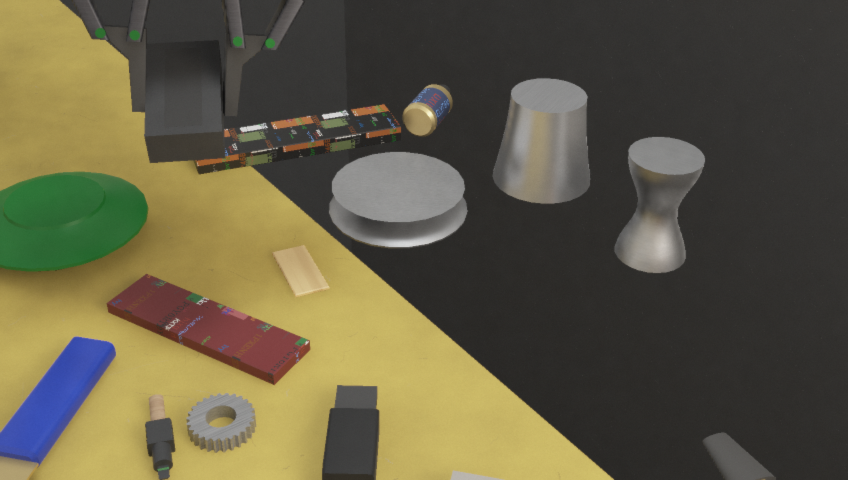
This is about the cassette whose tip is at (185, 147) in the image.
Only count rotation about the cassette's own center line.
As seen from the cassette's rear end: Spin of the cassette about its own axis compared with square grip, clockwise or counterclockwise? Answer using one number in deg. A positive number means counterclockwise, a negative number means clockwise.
-8
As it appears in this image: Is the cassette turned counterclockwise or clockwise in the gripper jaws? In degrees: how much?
counterclockwise, 8 degrees
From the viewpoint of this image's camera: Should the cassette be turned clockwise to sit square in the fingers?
yes
